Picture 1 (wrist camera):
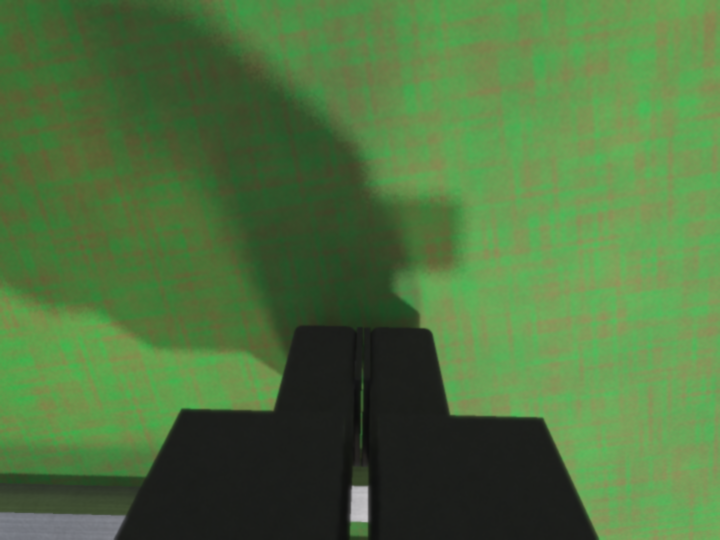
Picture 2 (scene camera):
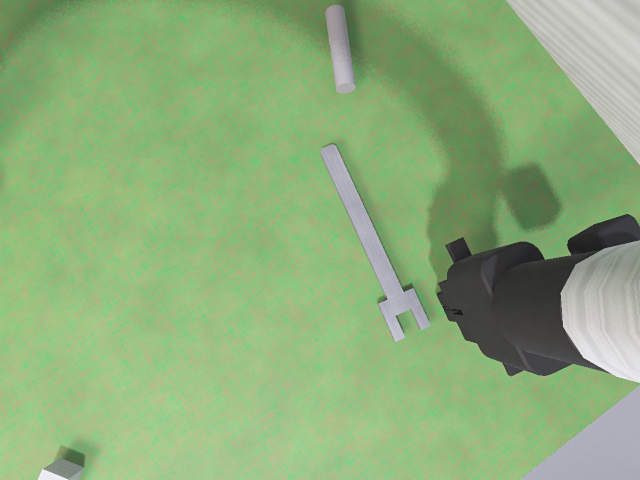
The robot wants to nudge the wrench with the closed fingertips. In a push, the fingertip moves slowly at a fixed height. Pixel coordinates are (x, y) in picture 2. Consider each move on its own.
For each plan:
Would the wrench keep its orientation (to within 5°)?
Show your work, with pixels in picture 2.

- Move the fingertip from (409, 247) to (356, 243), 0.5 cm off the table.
Center of mass: (372, 246)
Looking along the push, its line passes 0.2 cm right of the center of mass.
That leaves almost no lever to turn it.
Answer: Yes

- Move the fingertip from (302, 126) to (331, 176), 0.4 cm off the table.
Center of mass: (372, 246)
The line of the push goes through the center of mass.
That leaves almost no lever to turn it.
Answer: Yes
